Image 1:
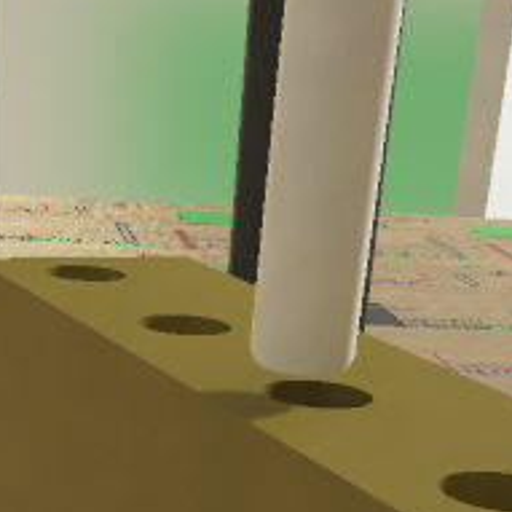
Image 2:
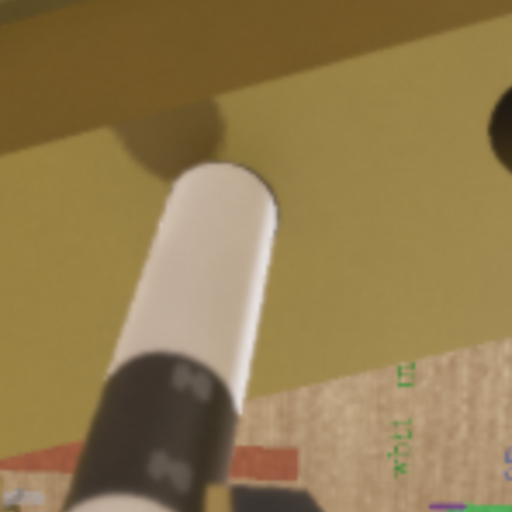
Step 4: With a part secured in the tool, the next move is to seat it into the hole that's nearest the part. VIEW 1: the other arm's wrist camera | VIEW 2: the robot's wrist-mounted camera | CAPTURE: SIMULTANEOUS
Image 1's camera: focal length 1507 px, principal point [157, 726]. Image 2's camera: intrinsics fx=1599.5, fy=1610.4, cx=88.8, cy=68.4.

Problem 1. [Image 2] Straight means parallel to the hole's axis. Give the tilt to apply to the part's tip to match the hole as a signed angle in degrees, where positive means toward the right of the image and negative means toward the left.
-5.1°
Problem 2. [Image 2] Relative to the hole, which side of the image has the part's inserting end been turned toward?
Right
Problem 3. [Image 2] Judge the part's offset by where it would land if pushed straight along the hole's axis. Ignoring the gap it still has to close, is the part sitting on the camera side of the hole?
Yes
